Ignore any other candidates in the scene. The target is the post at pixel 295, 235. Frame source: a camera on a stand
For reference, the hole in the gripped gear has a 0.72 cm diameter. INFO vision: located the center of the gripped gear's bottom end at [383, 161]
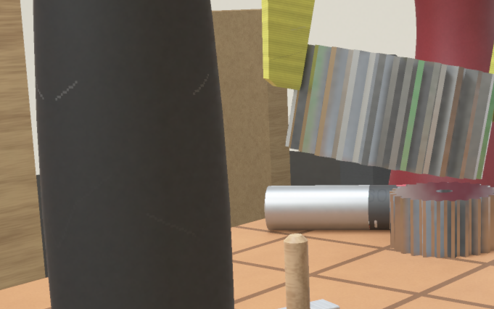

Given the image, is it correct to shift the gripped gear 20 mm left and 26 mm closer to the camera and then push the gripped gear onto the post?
Not yet. Swing the gripped gear's back end 10.9° left and 4.4° closer to the camera, pivoting on its lower end. Then make that move, and push it straight on.

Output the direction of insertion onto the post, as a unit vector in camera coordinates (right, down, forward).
[0.03, 0.98, 0.20]

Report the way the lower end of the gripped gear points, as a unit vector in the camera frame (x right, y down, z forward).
[-0.16, 0.98, 0.13]

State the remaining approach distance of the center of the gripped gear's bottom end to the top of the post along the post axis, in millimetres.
11 mm

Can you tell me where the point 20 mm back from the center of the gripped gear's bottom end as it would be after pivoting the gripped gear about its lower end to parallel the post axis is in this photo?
[381, 76]

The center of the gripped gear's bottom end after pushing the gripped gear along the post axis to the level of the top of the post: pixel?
[384, 208]

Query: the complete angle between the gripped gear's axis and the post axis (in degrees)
11.7°
